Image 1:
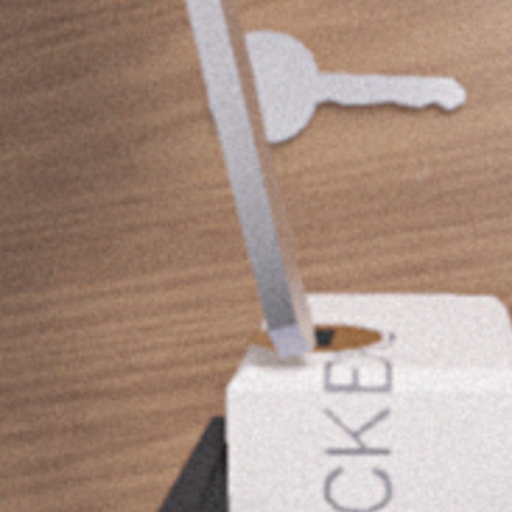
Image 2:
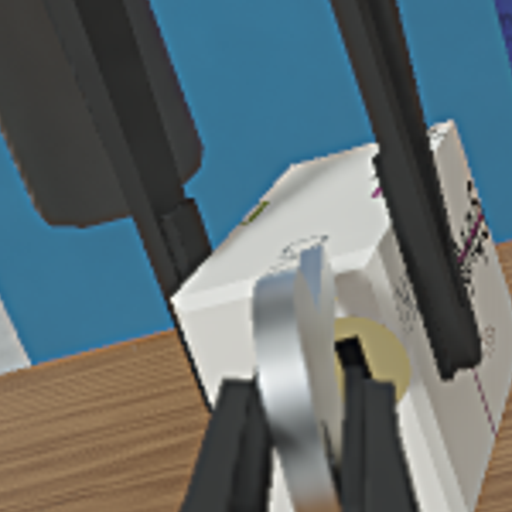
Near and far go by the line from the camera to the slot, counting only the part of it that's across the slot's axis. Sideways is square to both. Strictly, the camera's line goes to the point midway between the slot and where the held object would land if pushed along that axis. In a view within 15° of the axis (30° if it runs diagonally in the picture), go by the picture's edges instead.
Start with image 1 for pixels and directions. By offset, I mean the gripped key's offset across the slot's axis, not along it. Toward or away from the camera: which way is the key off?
Toward the camera
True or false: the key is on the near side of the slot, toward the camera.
True
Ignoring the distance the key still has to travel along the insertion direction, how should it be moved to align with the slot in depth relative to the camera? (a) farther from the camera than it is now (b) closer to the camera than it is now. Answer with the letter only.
a
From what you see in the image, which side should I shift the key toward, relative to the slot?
The right
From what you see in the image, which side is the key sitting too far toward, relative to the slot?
The left
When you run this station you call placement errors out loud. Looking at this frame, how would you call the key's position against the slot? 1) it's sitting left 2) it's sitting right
1
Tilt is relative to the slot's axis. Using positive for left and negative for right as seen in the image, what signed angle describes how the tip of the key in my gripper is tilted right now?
-13°
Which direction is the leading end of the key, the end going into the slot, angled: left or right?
right
